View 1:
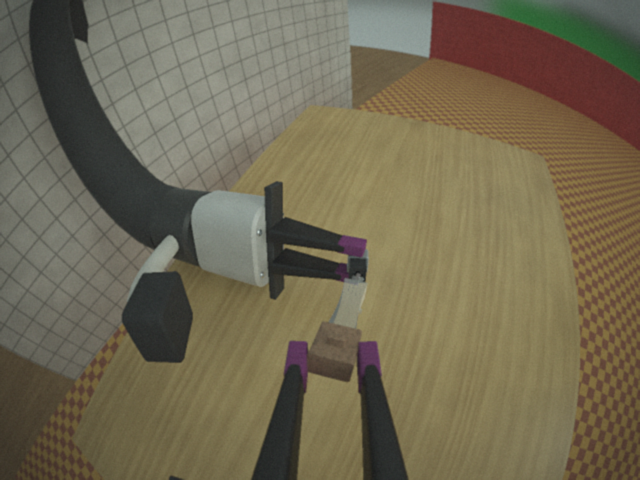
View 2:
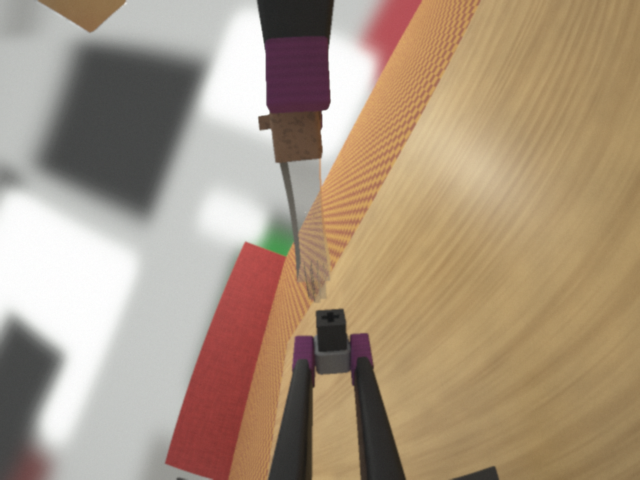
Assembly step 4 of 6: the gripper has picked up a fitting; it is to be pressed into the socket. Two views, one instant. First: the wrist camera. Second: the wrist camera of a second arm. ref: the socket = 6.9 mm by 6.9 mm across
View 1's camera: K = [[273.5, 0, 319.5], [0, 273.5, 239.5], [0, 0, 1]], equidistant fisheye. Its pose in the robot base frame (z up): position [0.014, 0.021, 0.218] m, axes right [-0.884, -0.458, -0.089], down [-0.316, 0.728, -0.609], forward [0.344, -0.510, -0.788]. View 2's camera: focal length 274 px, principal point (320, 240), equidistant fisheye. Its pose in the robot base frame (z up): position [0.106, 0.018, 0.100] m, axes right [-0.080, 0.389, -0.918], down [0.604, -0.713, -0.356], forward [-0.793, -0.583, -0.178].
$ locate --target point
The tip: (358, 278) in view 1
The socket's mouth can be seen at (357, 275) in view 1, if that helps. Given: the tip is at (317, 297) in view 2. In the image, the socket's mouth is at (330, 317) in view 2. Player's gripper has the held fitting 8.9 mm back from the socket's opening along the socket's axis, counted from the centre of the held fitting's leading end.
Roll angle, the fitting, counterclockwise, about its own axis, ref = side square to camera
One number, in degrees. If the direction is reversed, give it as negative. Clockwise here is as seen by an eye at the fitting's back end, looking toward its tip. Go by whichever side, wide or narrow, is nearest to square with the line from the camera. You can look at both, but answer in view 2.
-7
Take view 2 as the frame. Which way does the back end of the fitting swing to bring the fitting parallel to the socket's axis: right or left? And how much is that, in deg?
Right, 2°
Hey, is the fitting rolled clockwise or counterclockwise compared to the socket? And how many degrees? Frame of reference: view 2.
Clockwise, 4°
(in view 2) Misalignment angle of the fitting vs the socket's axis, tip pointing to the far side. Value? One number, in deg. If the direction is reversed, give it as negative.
8
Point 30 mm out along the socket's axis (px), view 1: (356, 306)
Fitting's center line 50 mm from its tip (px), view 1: (340, 335)
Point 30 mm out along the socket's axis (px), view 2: (326, 240)
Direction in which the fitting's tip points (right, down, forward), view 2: [0.09, 0.89, 0.44]
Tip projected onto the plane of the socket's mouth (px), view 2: (319, 317)
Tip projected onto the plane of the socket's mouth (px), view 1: (358, 270)
